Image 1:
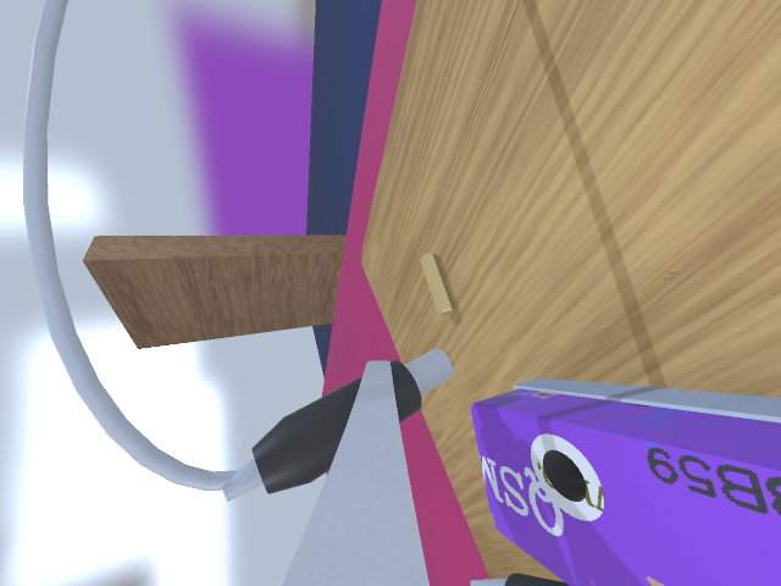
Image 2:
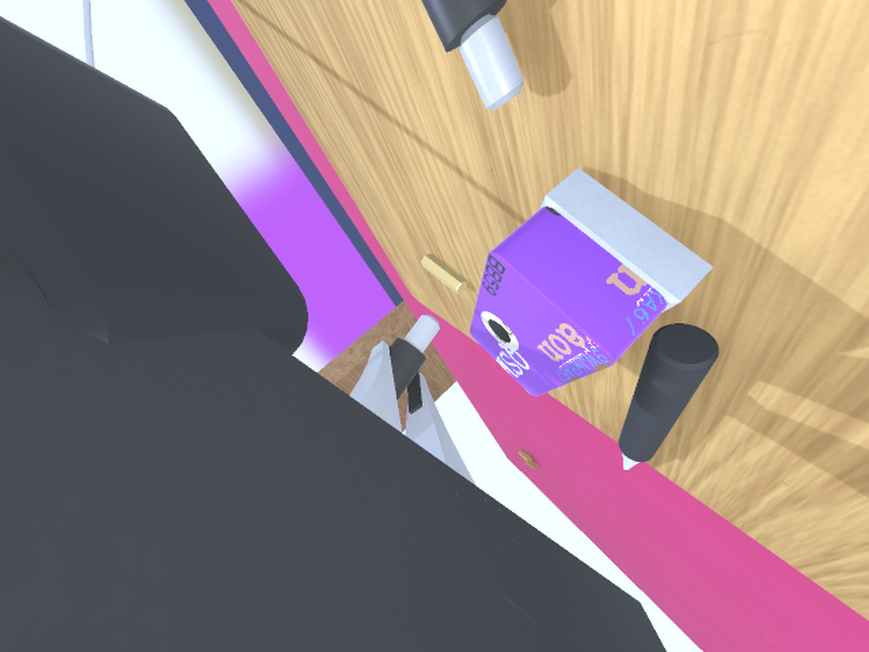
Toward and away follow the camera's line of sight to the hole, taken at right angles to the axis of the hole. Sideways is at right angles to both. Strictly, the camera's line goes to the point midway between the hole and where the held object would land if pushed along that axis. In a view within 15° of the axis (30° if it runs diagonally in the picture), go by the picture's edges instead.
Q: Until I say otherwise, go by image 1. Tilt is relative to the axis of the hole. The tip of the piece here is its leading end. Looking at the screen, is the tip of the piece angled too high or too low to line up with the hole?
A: Too high
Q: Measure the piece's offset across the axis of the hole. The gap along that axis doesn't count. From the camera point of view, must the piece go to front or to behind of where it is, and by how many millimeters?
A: To front, 14.5 mm
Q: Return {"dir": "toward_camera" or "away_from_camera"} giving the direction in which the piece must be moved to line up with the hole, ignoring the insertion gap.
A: {"dir": "toward_camera"}
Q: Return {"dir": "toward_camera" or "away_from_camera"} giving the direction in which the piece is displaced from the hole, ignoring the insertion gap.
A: {"dir": "away_from_camera"}
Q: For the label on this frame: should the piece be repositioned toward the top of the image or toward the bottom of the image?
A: Bottom
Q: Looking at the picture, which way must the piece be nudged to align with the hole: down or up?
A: Down
